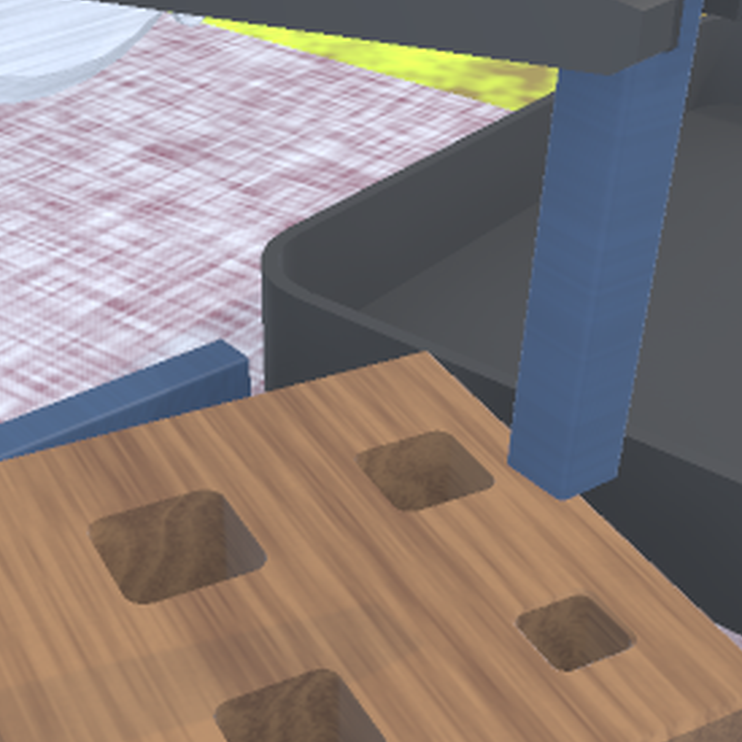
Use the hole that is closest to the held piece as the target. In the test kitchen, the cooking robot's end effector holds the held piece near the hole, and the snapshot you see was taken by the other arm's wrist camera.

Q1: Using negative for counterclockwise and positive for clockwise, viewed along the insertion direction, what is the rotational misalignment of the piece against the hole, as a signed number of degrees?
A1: -10°
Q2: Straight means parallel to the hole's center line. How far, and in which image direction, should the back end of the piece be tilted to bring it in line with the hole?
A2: 2° to the left
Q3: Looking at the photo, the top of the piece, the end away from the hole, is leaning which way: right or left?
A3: right
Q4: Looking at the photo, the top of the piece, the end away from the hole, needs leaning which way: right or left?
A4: left
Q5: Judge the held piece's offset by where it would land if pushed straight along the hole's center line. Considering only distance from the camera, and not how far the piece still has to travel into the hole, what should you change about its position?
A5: Move it closer to the camera
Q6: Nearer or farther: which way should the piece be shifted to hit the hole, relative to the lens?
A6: Nearer
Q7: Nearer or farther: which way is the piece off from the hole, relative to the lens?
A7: Farther
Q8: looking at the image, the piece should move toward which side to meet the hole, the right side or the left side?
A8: the right side
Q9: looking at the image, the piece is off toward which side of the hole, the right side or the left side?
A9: the left side
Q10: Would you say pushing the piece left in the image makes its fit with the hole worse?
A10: Yes
